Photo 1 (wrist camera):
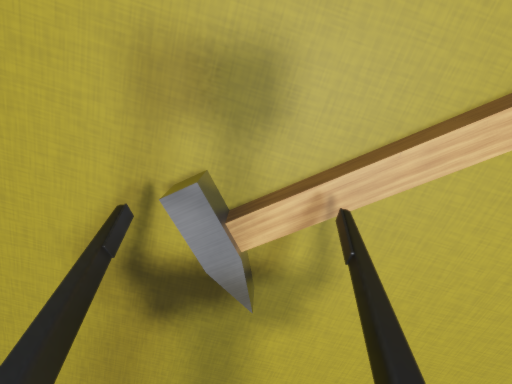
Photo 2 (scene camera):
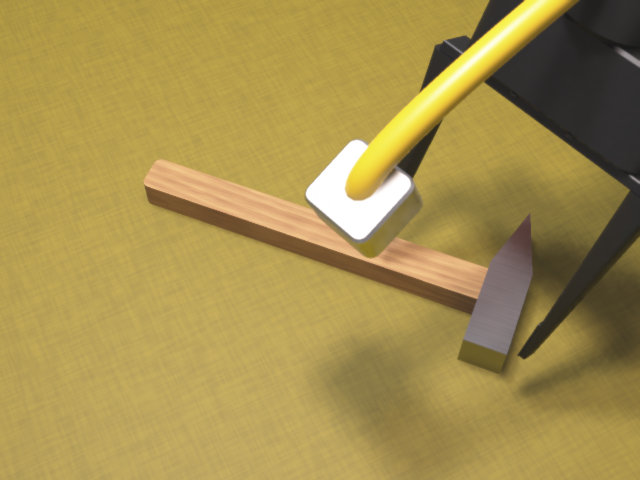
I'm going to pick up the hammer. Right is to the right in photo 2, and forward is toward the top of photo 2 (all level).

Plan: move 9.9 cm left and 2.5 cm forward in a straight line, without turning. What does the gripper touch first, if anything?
Nothing
